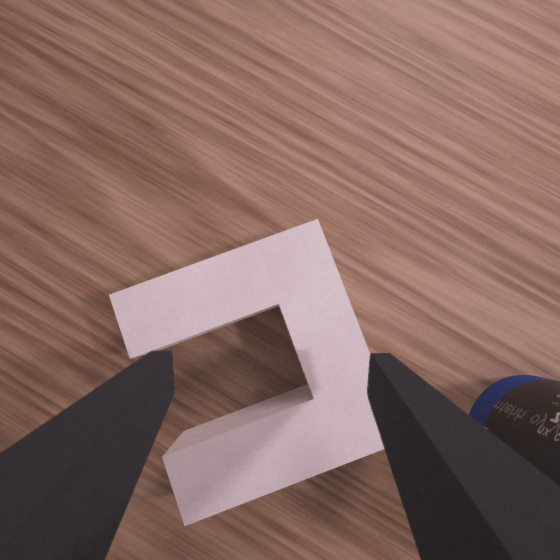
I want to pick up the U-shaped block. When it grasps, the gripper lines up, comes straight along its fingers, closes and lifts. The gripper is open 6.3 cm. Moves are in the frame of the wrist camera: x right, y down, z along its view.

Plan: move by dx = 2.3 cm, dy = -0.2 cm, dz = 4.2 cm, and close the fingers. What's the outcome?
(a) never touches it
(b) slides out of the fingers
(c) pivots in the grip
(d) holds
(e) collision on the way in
d

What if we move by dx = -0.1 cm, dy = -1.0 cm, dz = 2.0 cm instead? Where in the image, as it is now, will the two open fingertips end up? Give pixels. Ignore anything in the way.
(186, 330) and (353, 332)

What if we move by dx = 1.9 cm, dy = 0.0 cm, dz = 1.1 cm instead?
(237, 363) and (415, 365)

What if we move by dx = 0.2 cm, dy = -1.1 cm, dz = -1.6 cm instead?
(164, 345) and (388, 347)
